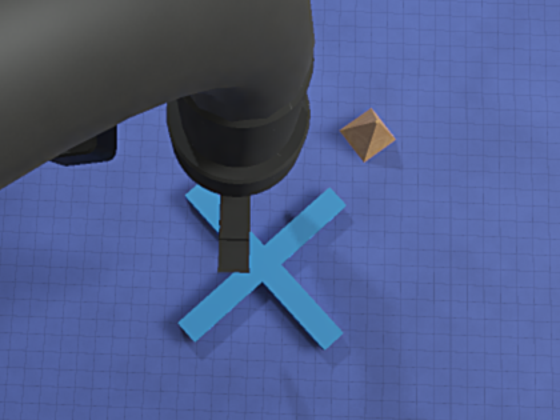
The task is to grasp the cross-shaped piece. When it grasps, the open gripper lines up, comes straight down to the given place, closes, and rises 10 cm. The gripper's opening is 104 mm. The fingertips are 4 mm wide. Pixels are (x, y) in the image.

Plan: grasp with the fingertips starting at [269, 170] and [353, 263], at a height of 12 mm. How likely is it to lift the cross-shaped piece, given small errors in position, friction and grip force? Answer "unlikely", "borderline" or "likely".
borderline
